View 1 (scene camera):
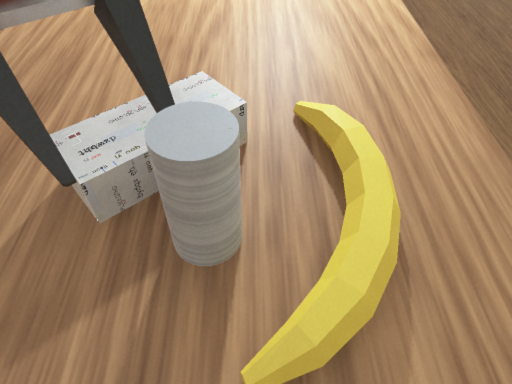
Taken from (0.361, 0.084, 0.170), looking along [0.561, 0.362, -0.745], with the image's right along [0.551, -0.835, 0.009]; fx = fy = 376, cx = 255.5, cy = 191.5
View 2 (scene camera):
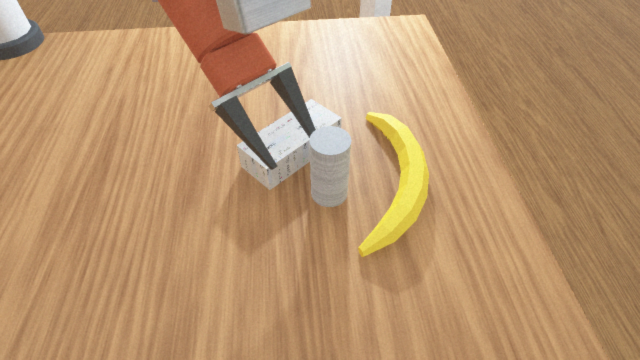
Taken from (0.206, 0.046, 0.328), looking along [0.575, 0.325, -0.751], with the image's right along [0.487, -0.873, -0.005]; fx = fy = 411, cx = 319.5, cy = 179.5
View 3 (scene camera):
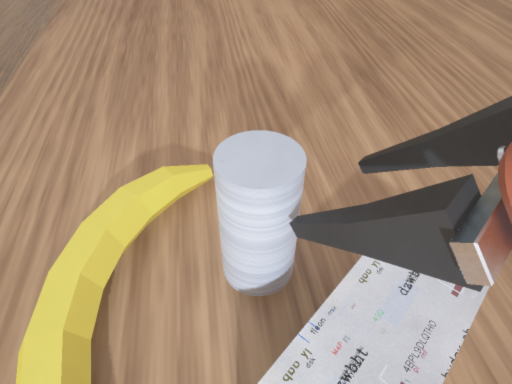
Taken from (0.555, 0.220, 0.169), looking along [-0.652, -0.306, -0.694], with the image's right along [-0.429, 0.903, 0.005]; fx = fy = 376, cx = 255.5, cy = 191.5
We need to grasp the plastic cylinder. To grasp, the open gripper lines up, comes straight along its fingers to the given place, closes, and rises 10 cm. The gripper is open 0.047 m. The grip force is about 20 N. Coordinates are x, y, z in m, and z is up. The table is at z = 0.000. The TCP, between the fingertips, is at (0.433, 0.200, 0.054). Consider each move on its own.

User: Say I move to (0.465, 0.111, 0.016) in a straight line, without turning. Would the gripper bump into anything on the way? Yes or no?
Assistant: Yes

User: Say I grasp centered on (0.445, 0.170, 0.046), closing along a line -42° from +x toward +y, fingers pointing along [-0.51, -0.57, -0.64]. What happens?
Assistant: It's held firmly, and lifts cleanly.

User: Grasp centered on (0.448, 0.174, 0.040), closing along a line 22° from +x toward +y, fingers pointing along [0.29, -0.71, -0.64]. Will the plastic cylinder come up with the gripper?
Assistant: Yes.

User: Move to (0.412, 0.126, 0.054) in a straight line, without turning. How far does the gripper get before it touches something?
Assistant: About 0.004 m

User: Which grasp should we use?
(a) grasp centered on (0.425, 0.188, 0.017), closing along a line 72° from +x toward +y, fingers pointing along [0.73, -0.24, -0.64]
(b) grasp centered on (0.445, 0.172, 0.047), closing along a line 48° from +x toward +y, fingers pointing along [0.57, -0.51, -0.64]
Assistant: (b)

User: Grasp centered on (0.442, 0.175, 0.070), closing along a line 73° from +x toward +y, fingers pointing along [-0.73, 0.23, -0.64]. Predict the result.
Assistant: It's held firmly, and lifts cleanly.

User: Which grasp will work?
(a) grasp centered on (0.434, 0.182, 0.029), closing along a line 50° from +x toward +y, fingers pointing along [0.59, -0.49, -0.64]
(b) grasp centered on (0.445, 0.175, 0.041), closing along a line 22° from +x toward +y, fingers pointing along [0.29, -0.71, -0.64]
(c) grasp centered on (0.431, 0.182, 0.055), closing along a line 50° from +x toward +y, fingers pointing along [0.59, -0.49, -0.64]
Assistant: (b)

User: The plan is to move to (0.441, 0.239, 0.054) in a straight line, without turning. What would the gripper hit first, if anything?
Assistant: Nothing

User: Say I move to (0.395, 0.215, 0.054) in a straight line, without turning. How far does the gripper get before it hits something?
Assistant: All the way

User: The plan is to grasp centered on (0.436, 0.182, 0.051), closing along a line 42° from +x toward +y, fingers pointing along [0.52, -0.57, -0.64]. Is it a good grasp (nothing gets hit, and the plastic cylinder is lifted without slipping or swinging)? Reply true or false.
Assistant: false
